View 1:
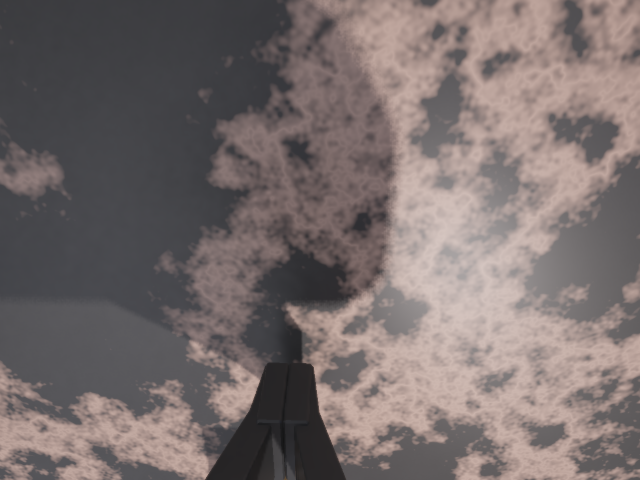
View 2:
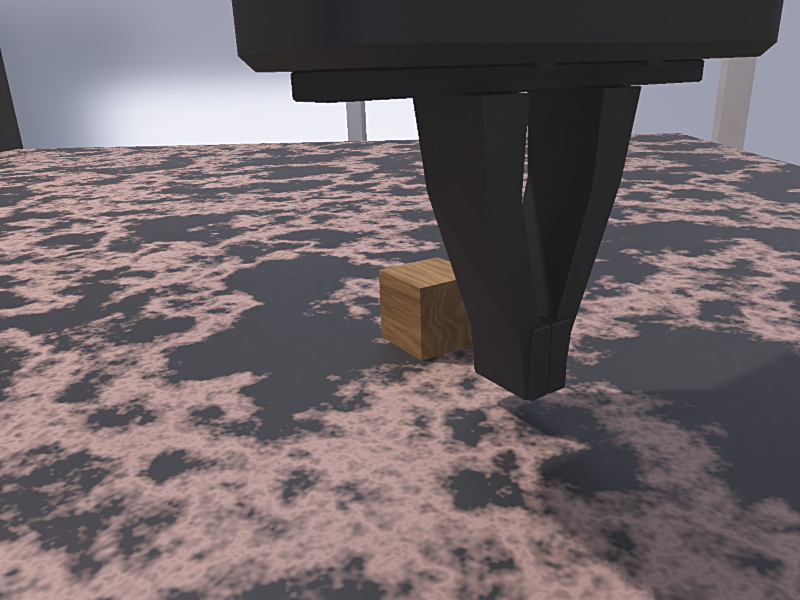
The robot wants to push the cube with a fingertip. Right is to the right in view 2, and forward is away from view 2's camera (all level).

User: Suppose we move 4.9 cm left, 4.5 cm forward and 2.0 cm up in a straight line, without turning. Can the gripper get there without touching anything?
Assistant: No
